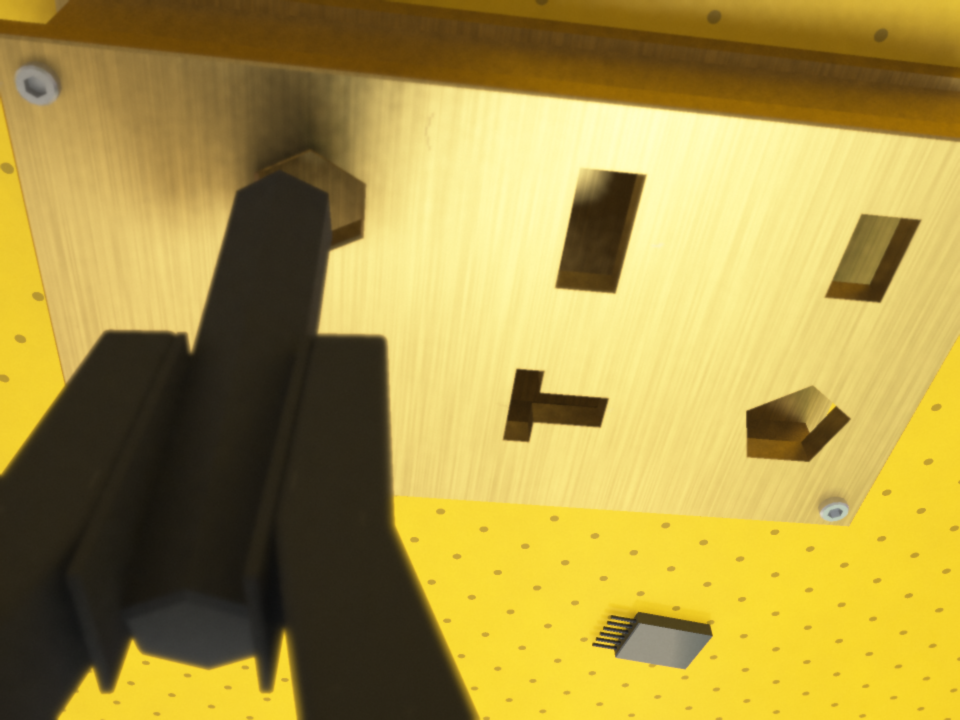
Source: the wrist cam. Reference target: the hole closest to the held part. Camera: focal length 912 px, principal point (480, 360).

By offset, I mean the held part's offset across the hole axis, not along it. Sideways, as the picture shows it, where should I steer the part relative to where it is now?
Further right
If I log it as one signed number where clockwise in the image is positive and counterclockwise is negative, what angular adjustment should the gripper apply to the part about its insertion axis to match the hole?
4°
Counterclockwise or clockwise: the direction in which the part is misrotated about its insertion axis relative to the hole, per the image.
counterclockwise
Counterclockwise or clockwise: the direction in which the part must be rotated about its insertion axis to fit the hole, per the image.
clockwise
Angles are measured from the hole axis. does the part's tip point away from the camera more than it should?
no
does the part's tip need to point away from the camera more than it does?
yes
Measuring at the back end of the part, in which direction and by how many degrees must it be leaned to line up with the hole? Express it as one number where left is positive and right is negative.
+2°
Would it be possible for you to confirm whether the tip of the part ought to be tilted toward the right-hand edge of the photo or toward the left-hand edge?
It ought to be tilted toward the right-hand edge.
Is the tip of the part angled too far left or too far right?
Too far left
